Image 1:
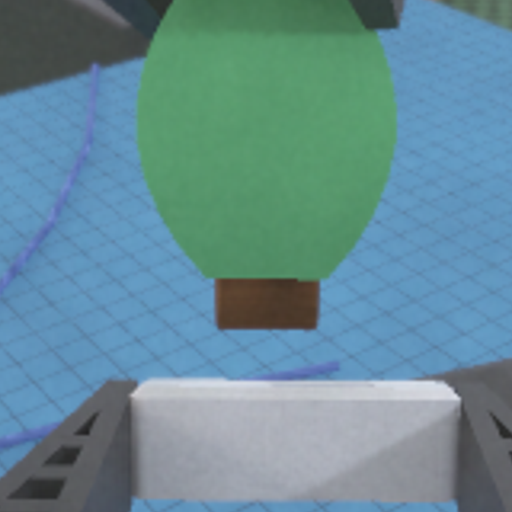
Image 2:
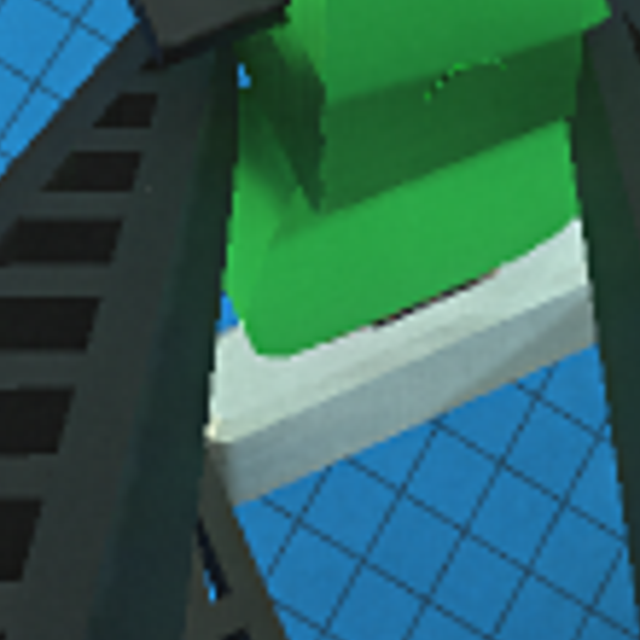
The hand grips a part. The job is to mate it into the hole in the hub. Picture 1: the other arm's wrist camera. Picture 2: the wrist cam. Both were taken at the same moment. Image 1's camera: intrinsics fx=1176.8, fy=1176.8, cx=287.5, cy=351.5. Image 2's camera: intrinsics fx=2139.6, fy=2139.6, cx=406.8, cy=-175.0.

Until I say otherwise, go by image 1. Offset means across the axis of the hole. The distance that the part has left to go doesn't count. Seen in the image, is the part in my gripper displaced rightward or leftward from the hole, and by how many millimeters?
Leftward, 7.6 mm
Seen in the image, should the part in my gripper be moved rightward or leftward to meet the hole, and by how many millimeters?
Rightward, 7.6 mm
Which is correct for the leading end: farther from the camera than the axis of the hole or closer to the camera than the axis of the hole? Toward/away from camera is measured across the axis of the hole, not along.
closer
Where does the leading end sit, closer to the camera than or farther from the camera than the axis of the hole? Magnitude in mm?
closer, 4.2 mm
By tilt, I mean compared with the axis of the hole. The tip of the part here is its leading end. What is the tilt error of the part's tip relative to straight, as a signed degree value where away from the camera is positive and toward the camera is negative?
+7°
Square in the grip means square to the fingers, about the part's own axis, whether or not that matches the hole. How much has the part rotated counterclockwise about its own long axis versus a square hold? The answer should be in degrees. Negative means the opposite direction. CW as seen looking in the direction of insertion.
25
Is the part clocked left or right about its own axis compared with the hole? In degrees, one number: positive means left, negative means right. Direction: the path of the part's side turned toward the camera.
0
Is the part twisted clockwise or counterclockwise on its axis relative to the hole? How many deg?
0 degrees
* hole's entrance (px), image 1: (319, 383)
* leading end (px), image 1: (267, 328)
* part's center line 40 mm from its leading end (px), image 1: (268, 35)
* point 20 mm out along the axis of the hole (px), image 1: (321, 245)
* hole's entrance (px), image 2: (428, 289)
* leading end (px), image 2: (378, 310)
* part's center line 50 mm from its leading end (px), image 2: (400, 55)
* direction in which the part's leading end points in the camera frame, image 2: [-0.04, 0.59, 0.81]
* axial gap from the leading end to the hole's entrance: 8.3 mm
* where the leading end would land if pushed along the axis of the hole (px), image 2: (380, 351)
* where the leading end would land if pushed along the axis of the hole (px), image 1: (266, 386)
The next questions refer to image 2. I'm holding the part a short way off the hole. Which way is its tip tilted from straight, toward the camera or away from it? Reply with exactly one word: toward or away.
away
